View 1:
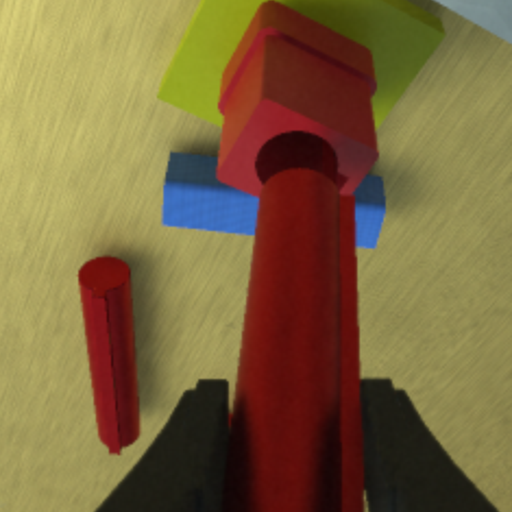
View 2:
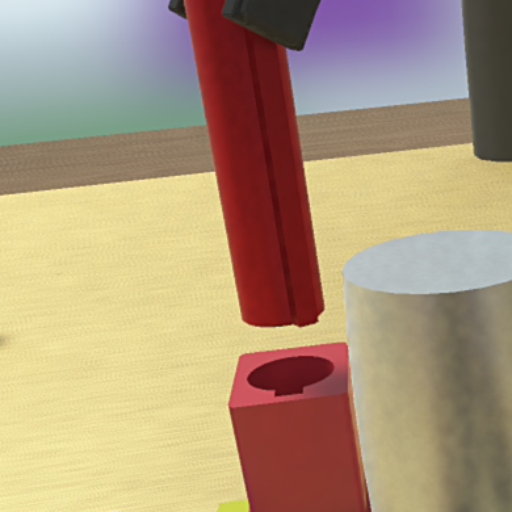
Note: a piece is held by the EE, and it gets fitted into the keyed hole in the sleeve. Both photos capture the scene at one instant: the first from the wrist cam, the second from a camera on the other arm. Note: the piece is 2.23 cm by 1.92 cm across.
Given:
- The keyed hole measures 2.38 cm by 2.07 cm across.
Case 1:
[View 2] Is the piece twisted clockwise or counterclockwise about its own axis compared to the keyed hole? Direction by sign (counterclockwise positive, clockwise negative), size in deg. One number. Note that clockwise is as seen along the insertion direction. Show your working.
Across its tip, its midline runs from (248, 324) to (318, 305)
Matched to the keyed hole, that would run from (244, 319) to (323, 310)
So it's rolled about 29° counterclockwise
So: +29
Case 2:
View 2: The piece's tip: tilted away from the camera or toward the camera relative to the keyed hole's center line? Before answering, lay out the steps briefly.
If it were straight, the piece would be seen about 71° from end-on
It's seen about 74° from end-on
Its tail end leans 74 - 71 = 3° away from the camera, so its tip points toward the camera
So: toward
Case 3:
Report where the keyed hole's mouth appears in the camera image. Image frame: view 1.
(296, 166)
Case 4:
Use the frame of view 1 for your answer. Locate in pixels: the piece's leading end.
(300, 201)
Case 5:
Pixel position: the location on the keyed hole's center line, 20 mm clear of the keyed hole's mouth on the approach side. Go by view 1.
(296, 216)
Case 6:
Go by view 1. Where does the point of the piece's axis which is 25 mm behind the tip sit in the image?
(295, 271)
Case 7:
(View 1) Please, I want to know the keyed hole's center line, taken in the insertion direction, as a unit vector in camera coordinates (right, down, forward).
[0.02, -0.66, 0.75]
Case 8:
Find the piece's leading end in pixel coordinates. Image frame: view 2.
(284, 314)
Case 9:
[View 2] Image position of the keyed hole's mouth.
(291, 372)
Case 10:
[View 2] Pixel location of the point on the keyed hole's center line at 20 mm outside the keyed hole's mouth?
(276, 293)
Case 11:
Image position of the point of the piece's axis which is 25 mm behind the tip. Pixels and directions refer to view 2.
(266, 208)
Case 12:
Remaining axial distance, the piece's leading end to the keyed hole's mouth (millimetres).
14.8 mm
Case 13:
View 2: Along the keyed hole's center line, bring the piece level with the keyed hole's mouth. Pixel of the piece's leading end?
(294, 372)
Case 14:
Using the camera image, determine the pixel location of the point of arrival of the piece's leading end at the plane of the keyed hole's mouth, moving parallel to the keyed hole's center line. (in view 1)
(299, 164)
